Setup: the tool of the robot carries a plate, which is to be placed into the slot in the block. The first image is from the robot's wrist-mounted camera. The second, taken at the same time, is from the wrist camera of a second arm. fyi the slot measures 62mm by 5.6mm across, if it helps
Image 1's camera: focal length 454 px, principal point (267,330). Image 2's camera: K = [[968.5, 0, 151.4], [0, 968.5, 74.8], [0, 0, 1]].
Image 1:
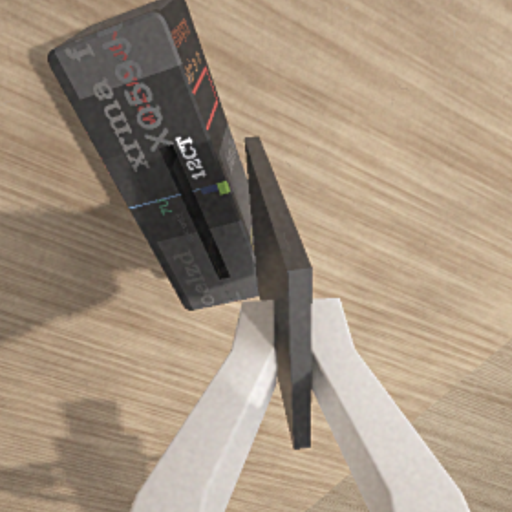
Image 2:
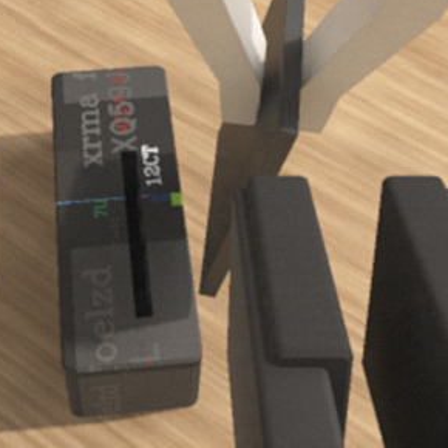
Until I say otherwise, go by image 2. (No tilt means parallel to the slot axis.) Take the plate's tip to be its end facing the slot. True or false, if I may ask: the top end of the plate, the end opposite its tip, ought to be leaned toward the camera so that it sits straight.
True

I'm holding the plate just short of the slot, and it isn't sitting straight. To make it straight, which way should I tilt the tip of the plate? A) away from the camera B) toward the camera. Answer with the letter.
A

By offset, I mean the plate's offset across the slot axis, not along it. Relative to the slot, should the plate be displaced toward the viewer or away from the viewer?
Toward the viewer

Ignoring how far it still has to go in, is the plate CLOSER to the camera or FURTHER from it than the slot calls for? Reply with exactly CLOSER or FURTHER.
FURTHER

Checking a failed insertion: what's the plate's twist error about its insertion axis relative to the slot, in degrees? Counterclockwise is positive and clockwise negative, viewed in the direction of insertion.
-14°

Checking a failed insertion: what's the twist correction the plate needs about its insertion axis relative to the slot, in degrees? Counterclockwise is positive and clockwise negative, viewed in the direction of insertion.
14°

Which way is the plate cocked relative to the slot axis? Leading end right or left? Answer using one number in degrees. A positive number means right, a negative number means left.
-11

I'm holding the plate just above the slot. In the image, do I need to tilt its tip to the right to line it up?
Yes
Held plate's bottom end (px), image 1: (258,219)
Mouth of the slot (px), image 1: (198,219)
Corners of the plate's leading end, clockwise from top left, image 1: (244,137), (259,135), (269,285), (257,286)
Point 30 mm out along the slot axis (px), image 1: (186,262)
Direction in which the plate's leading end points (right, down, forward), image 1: [-0.14, -0.64, 0.75]
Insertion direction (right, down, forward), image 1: [0.04, -0.69, 0.72]
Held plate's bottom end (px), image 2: (216,210)
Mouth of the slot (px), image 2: (136,228)
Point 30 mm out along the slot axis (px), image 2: (134,178)
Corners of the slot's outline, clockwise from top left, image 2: (120,151), (136,149), (153,316), (135,318)
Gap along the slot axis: 0.99 cm
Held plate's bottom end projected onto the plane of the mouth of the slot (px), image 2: (214,226)
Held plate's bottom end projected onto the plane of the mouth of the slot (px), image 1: (259,207)
